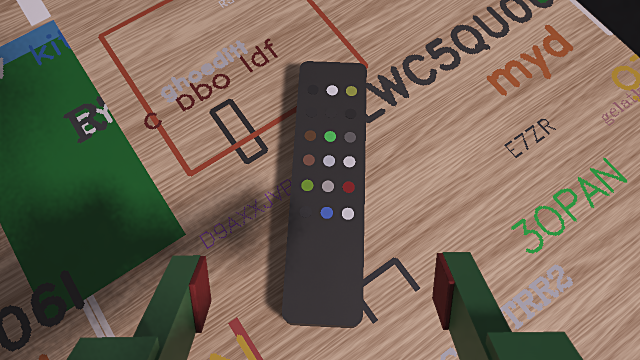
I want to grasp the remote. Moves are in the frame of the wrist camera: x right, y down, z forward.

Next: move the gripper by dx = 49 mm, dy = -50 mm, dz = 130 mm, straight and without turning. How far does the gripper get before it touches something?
About 133 mm

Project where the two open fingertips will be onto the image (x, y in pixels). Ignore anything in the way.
[339, 152] and [464, 150]
